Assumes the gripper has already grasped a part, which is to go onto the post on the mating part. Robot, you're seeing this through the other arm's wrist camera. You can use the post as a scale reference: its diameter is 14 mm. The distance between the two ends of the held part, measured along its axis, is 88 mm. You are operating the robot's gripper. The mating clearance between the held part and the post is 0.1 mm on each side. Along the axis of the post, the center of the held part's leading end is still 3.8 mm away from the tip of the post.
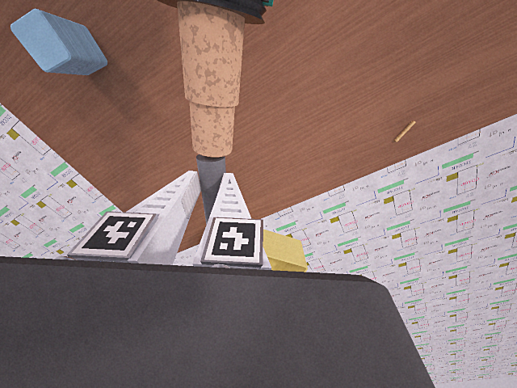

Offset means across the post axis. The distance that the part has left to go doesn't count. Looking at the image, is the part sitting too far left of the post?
No
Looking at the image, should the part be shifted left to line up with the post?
Yes
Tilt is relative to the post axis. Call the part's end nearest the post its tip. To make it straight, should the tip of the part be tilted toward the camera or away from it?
The tip should be tilted 6° toward the camera.
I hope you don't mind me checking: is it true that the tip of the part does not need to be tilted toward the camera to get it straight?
No
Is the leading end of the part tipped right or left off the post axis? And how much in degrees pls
left, 5 degrees
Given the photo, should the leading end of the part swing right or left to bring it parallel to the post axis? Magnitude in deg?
right, 5 degrees
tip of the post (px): [210, 156]
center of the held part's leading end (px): [212, 148]
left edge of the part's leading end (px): [192, 148]
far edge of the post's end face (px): [210, 151]
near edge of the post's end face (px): [211, 161]
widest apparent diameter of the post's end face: 29 px
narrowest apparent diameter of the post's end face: 10 px
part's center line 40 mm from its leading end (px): [212, 41]
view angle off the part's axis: 66 degrees
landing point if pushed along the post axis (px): [213, 156]
